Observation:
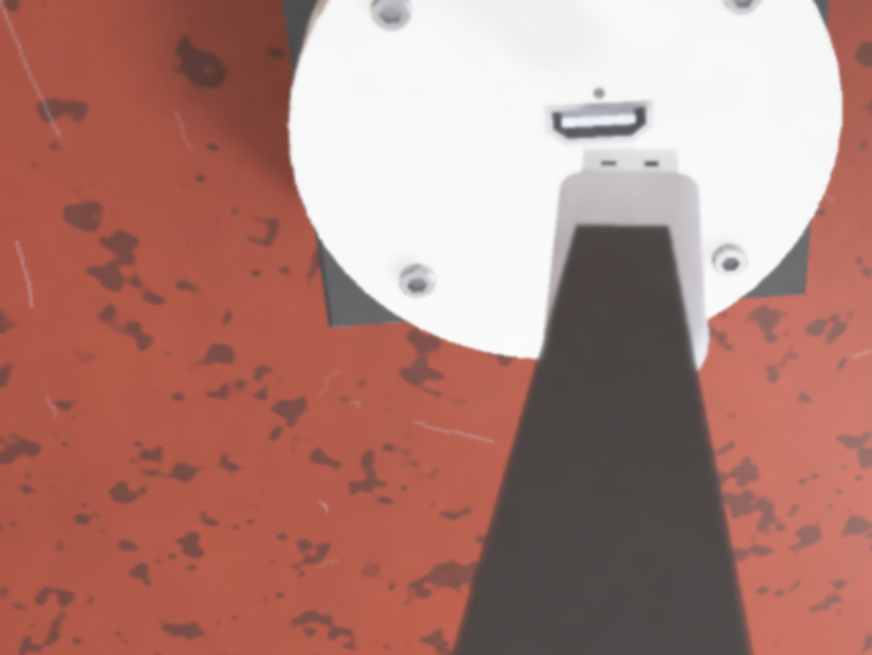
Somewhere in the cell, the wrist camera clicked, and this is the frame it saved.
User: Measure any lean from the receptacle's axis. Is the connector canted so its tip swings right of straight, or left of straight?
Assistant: Right

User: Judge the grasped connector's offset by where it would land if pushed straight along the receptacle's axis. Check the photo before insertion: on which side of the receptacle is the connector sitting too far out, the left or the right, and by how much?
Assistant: The right, 3 mm

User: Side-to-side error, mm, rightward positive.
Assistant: 3 mm

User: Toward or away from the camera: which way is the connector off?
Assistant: Away from the camera

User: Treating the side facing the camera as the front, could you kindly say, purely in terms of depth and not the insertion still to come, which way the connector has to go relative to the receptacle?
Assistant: Toward the front
